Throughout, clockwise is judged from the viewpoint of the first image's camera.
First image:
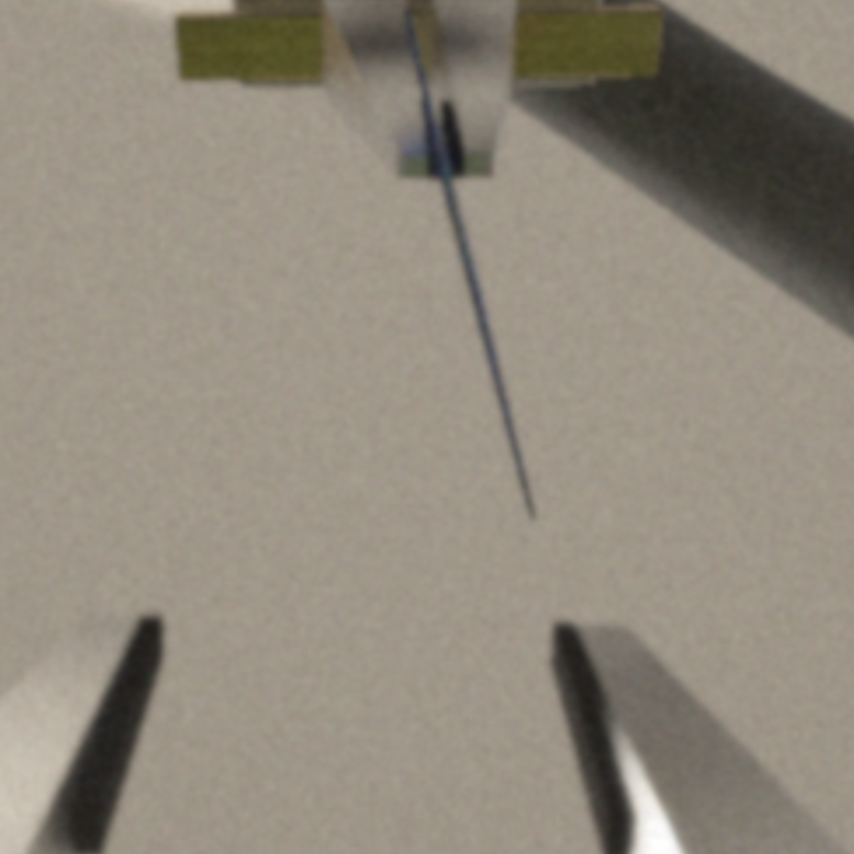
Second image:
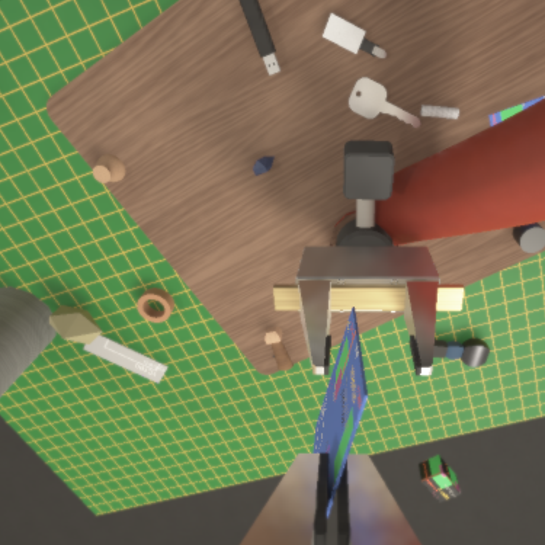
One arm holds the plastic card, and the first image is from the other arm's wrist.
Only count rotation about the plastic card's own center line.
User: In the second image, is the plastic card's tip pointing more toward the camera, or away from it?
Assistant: Away
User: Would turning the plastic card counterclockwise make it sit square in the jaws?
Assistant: No
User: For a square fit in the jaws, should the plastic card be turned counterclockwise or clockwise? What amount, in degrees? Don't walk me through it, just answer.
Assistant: Clockwise, 15°
